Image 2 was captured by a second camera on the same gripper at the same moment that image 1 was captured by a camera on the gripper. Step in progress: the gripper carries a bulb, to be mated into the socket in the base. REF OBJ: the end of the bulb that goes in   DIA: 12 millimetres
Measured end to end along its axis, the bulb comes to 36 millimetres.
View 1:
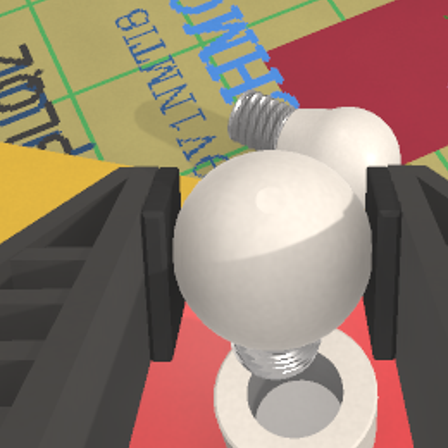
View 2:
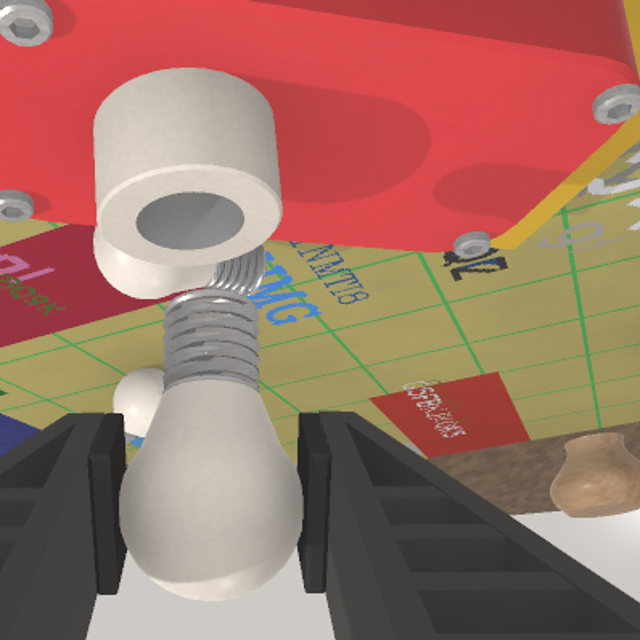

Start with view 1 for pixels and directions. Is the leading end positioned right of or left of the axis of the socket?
Left
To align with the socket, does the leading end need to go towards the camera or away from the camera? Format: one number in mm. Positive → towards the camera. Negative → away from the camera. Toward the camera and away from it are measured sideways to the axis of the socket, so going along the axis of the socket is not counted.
3.5
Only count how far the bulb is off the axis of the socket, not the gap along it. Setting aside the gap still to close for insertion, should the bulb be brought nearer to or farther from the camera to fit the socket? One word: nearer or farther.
nearer
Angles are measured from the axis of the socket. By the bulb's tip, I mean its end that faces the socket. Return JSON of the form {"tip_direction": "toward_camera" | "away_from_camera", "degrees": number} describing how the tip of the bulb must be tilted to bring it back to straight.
{"tip_direction": "toward_camera", "degrees": 4}
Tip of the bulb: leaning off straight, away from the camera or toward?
Away
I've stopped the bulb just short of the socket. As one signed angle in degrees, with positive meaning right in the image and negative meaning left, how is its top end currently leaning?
3°
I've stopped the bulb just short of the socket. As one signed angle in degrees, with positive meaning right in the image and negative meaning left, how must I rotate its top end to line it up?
-3°
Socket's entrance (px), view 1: (295,391)
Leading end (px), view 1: (276,338)
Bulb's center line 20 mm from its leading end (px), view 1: (273,272)
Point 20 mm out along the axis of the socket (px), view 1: (285,328)
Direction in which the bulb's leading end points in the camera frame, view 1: [0.00, 0.46, 0.89]
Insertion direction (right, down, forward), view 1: [0.06, 0.52, 0.85]
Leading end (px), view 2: (211,311)
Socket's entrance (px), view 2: (190,222)
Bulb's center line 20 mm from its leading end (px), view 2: (211,463)
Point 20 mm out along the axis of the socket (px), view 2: (200,374)
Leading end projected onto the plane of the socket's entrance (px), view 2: (205,235)
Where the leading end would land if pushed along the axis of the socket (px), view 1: (281,370)
